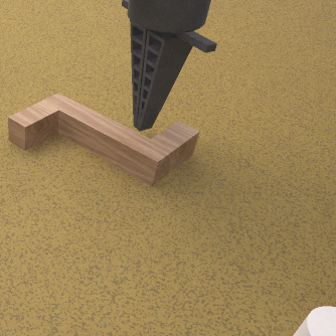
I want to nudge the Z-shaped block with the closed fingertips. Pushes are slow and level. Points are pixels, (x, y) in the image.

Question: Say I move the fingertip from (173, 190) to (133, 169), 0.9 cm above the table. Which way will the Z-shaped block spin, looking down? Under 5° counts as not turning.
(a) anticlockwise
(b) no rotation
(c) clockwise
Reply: b
